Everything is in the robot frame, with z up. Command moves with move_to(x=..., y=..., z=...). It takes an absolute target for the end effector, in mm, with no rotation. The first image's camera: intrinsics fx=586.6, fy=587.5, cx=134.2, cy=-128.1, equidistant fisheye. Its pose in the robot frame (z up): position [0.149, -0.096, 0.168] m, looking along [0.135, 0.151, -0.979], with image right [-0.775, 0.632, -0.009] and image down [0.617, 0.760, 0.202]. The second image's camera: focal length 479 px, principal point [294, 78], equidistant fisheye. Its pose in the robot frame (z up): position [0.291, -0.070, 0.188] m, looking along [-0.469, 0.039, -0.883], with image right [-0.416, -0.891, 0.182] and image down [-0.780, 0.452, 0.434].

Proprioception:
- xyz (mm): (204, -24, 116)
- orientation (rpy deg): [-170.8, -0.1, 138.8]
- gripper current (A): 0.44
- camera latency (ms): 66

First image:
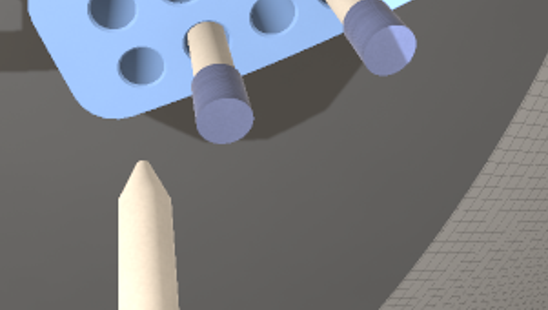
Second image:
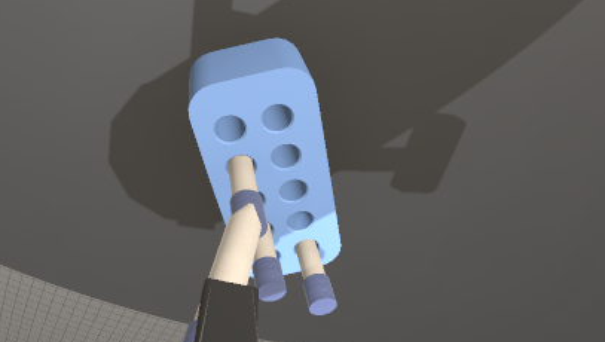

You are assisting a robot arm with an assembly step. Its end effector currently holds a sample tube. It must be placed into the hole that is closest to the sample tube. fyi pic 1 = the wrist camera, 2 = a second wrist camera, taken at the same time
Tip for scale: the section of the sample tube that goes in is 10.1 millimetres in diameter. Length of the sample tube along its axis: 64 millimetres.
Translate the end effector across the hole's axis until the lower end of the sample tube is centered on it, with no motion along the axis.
move_to(x=206, y=-22, z=116)
